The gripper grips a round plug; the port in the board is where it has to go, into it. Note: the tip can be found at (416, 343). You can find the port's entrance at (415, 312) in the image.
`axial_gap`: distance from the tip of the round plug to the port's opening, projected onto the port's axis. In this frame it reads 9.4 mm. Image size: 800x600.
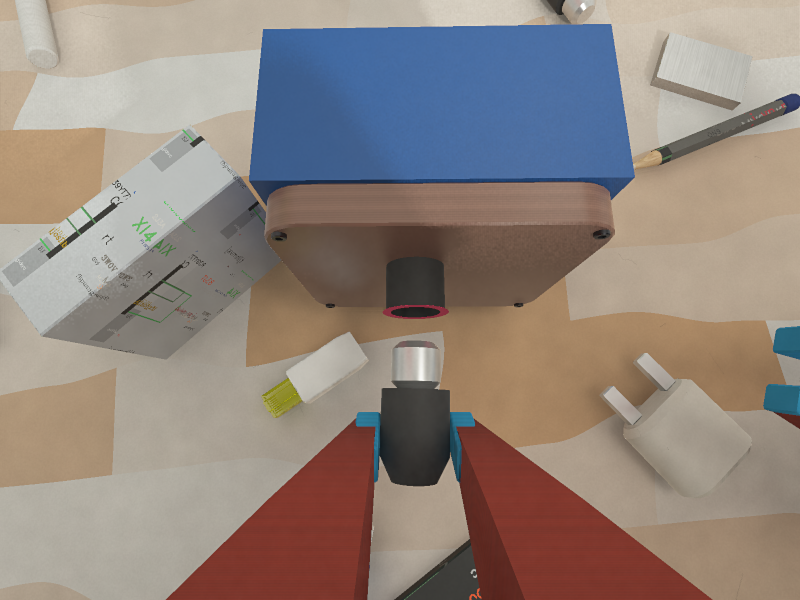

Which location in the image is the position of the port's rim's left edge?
(390, 312)
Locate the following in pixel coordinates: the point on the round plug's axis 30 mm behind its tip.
(414, 445)
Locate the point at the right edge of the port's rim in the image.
(440, 312)
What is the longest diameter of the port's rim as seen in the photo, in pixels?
49 px
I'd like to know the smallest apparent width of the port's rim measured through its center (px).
11 px
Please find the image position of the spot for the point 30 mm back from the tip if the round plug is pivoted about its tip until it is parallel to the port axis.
(417, 445)
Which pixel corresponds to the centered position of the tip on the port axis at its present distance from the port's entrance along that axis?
(415, 342)
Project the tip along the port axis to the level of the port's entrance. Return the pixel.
(416, 313)
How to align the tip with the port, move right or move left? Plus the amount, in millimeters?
0 mm
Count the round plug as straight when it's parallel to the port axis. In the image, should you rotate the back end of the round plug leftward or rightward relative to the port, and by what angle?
Rightward, 1.7°
